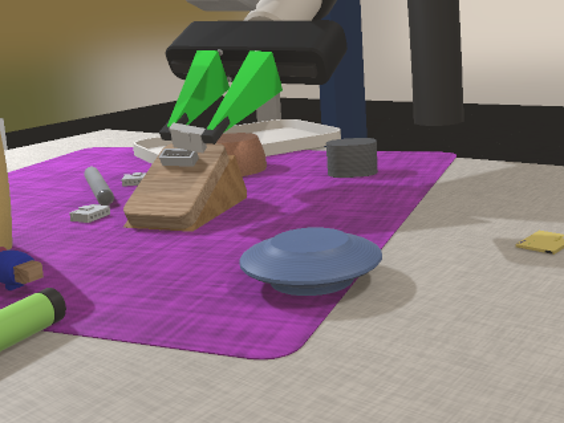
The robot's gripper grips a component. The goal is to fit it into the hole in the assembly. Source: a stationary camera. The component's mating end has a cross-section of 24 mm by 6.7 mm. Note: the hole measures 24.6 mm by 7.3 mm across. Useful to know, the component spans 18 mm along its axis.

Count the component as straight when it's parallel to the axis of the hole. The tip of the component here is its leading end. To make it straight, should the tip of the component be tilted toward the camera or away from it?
The tip should be tilted 7° toward the camera.

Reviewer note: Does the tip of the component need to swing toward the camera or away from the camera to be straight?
The tip needs to swing 7° toward the camera.

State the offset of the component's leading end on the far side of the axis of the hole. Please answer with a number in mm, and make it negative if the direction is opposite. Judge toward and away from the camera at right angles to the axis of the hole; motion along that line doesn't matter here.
-19.8

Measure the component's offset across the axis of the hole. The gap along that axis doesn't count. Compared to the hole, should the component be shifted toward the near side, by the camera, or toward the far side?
Toward the far side, 19.8 mm.

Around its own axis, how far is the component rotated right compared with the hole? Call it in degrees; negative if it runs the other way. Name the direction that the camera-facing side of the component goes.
-1

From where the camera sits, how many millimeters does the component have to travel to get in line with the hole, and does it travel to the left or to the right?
10.4 mm, to the left

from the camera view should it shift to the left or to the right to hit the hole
to the left

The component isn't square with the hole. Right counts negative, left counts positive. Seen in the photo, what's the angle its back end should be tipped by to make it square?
9°

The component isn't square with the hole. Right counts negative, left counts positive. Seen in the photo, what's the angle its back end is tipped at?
-9°

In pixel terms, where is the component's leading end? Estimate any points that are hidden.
(190, 147)

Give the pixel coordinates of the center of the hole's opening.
(177, 153)

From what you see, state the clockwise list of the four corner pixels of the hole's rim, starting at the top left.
(165, 150), (193, 150), (189, 156), (161, 156)

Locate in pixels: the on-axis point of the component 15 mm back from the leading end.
(187, 132)

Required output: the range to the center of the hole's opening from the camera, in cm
56.8 cm

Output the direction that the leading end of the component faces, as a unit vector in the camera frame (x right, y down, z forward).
[0.03, 0.78, 0.63]

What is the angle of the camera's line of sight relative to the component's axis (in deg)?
50°

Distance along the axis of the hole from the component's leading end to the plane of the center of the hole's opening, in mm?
13.5 mm

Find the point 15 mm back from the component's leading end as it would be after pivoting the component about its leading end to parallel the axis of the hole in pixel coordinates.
(183, 131)
